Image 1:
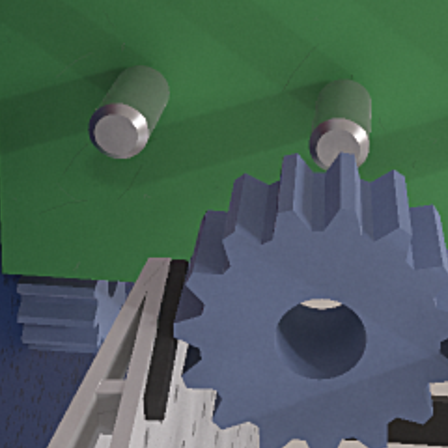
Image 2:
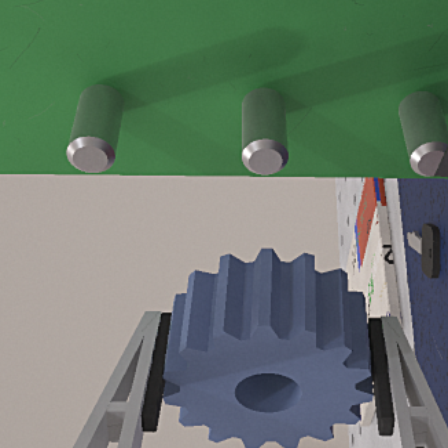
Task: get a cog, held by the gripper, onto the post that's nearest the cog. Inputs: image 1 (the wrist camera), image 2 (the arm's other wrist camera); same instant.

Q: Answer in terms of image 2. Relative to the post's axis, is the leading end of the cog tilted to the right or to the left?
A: right
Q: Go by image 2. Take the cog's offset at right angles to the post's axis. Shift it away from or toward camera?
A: Toward
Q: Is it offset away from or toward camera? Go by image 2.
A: Away
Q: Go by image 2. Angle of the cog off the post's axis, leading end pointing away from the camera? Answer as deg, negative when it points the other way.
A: 0
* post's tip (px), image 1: [338, 149]
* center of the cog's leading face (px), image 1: [322, 272]
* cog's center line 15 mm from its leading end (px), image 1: [320, 328]
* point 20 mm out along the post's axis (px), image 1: [332, 198]
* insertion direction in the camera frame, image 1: [0.02, -0.31, 0.95]
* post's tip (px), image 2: [265, 161]
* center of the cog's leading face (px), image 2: [270, 315]
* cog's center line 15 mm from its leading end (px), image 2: [268, 380]
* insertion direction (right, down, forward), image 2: [-0.07, -0.64, 0.77]
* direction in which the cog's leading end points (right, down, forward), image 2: [-0.01, -0.64, 0.77]
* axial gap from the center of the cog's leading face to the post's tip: 45.6 mm
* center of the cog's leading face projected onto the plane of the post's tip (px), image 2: [265, 164]
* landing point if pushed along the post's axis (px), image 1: [338, 145]
